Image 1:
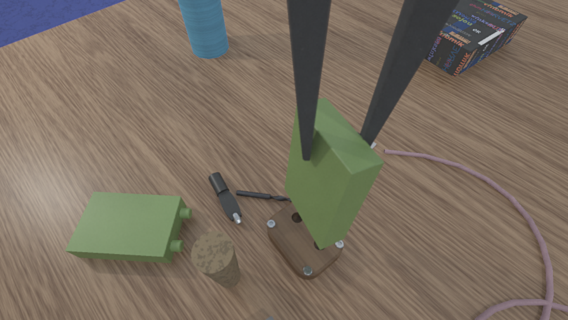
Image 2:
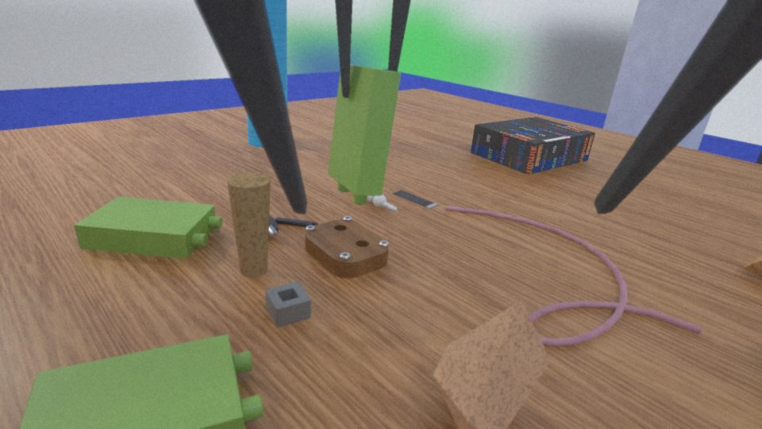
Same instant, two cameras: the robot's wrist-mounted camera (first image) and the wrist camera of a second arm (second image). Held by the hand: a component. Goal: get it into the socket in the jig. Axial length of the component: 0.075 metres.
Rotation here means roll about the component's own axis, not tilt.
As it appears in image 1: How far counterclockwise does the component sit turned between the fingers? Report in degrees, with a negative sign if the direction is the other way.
26
